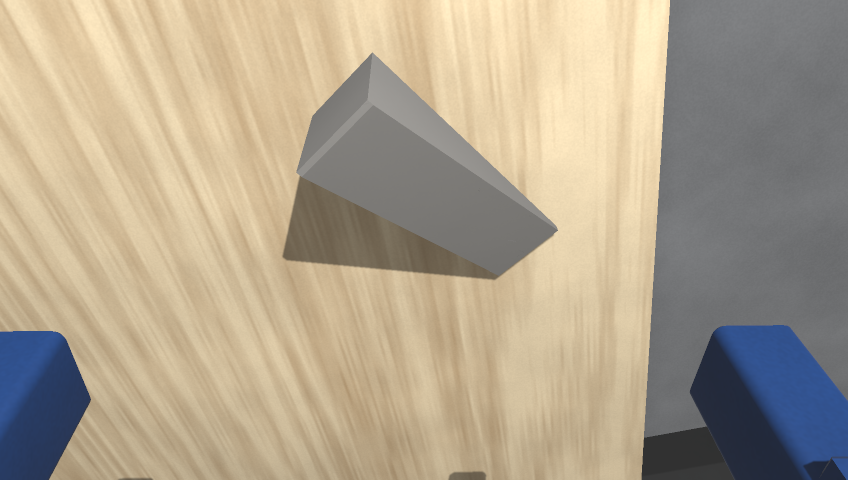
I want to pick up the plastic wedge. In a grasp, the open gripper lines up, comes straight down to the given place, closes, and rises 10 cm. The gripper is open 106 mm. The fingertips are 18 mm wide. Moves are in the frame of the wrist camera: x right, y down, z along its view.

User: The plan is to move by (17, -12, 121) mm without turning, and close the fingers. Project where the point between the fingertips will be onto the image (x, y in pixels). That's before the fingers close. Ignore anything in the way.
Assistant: (457, 263)

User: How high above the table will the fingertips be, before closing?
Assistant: 8 mm

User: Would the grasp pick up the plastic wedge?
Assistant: No.

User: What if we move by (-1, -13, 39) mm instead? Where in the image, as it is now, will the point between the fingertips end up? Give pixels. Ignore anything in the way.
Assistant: (401, 276)

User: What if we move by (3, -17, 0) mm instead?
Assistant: (414, 263)
